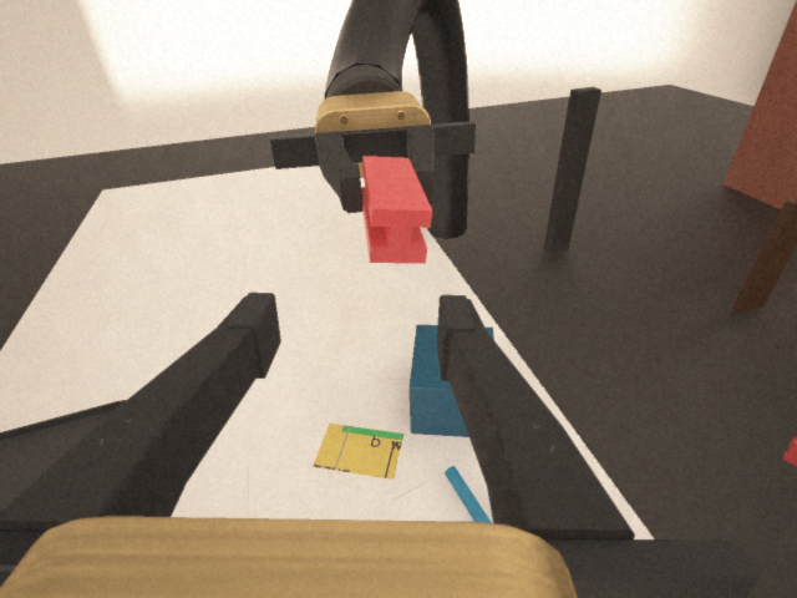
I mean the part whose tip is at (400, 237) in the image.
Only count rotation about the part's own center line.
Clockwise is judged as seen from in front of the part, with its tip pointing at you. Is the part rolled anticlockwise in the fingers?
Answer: no
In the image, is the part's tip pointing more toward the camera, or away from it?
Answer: toward
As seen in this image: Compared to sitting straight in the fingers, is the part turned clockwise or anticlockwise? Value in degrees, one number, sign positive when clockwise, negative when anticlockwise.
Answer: 7
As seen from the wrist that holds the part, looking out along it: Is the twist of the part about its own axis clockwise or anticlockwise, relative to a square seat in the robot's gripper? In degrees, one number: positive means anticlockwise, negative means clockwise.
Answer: 7
